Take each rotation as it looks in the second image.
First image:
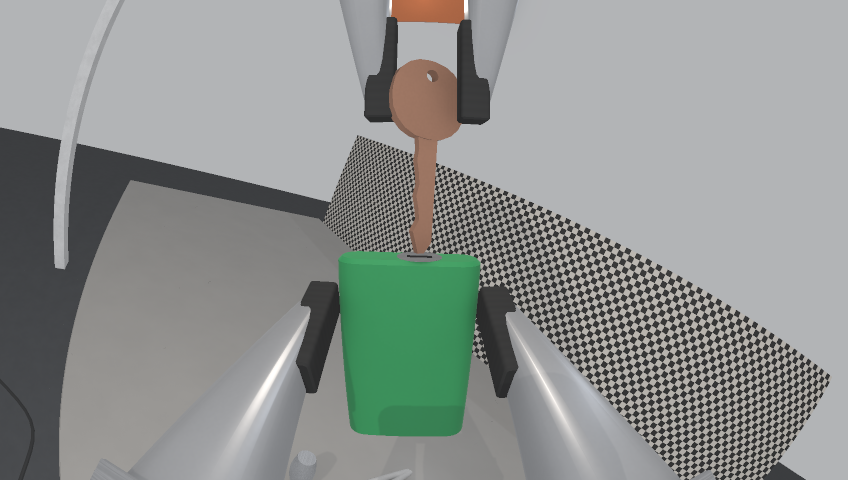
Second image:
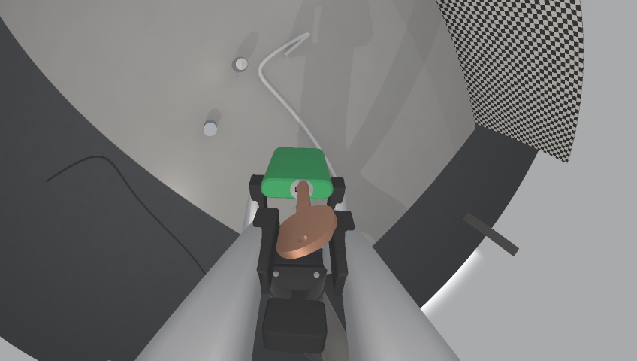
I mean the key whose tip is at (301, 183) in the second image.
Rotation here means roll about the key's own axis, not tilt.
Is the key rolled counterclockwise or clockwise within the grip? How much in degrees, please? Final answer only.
Counterclockwise, 29°
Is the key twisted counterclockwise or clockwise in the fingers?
Counterclockwise
